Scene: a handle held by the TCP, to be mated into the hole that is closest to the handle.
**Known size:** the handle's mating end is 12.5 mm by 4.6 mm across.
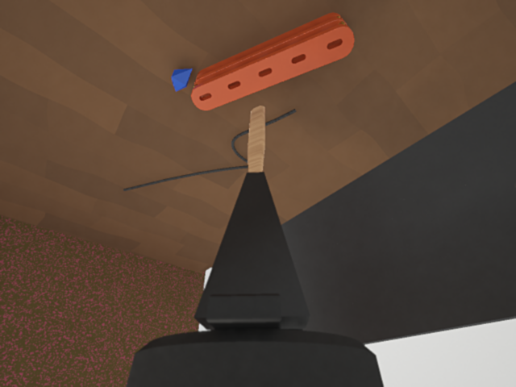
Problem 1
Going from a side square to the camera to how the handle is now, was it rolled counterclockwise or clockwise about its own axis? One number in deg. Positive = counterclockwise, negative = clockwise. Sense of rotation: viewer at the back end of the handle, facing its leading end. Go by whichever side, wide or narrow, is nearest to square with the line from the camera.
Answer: 26.9

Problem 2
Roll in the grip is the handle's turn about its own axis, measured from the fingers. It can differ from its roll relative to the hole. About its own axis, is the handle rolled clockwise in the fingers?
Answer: No

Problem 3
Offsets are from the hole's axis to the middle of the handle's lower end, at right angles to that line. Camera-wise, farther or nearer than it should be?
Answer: Farther

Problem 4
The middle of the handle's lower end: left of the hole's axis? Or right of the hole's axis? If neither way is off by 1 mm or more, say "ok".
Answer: Left

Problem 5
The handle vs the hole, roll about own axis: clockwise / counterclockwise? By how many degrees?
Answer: Counterclockwise, 3.1°

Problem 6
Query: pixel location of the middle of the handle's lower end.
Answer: [257, 108]

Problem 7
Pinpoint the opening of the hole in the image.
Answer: [265, 72]

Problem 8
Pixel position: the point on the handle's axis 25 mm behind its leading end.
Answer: [257, 123]

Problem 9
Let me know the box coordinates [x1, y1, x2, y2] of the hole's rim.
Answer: [258, 67, 272, 77]

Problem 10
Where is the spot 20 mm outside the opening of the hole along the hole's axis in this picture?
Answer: [266, 82]

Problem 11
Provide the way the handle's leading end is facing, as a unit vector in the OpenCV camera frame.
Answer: [0.02, -0.71, 0.71]

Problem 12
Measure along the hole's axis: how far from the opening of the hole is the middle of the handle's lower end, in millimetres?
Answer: 57.5 mm

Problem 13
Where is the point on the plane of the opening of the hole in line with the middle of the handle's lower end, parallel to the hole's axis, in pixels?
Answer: [256, 76]
